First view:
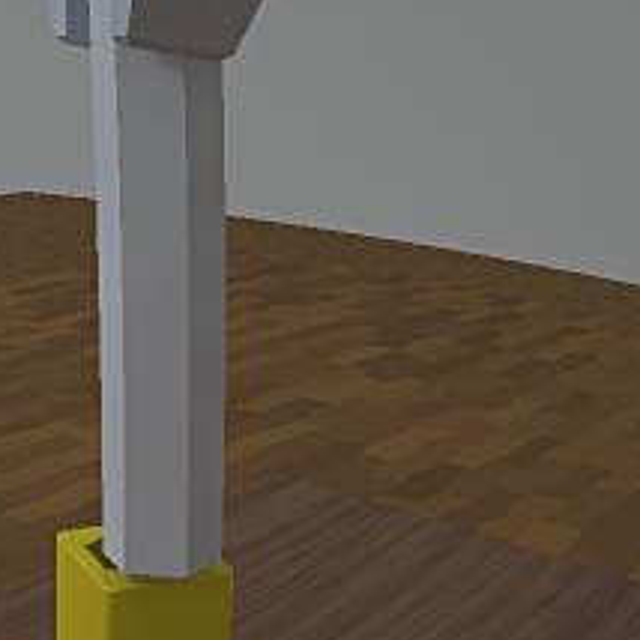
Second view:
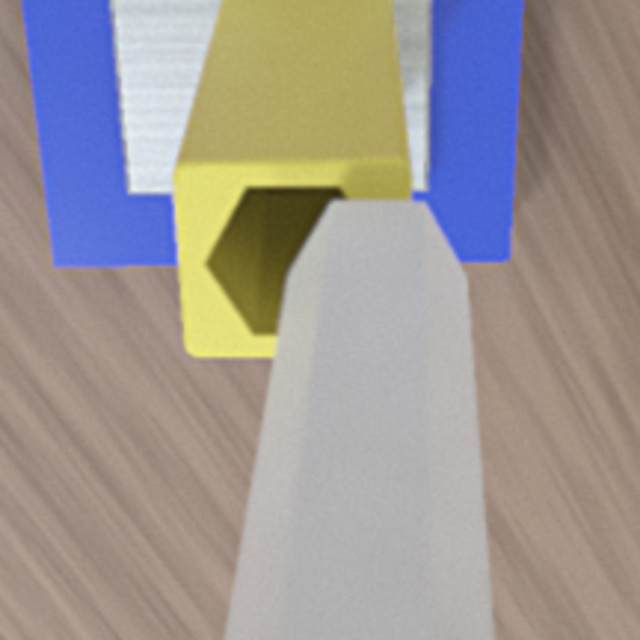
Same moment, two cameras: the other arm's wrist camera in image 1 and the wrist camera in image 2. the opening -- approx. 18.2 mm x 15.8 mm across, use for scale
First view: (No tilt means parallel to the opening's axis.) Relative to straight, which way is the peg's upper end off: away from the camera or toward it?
Its upper end is off away from the camera.
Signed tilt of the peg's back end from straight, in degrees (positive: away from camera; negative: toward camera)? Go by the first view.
+2.0°
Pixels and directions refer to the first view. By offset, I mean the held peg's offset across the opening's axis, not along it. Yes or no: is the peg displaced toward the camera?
Yes
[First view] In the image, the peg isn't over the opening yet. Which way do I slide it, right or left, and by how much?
Left, 3 mm
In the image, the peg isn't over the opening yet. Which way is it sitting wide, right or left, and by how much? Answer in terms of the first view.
Right, 3 mm
